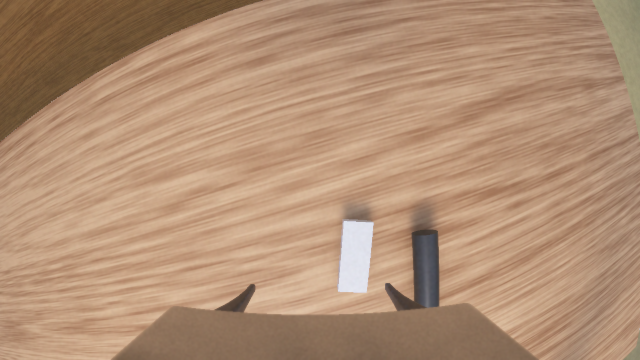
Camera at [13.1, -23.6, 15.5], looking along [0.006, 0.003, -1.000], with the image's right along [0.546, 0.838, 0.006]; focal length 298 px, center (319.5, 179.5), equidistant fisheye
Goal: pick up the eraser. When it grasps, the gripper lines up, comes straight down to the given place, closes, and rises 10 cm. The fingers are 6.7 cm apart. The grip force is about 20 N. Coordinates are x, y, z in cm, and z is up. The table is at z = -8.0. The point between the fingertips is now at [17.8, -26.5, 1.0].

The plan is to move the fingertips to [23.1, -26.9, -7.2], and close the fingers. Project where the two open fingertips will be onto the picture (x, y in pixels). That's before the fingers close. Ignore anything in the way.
[310, 306] and [391, 303]

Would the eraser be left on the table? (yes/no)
yes

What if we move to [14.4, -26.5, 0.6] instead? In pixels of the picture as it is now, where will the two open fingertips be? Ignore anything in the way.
[220, 232] and [350, 233]

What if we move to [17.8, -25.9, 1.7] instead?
[262, 286] and [399, 283]

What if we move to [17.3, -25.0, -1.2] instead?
[280, 255] and [395, 253]

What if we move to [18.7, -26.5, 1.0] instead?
[265, 301] and [393, 298]

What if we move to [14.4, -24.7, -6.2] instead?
[269, 203] and [361, 202]

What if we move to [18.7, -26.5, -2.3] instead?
[274, 280] and [380, 279]

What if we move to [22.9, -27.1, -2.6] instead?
[304, 332] and [402, 327]

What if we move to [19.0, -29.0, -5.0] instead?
[254, 288] and [346, 288]
